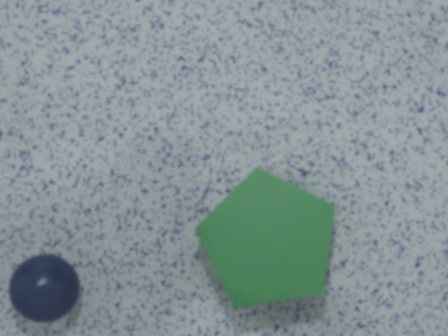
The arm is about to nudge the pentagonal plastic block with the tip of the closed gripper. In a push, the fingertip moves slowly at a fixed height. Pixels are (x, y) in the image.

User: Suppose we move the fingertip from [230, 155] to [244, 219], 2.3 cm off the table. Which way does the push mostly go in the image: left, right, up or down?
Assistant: down

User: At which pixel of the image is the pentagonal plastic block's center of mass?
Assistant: [269, 242]

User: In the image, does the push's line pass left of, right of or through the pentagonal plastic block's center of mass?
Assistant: Left of it

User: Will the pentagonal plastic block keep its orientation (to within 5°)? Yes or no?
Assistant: No
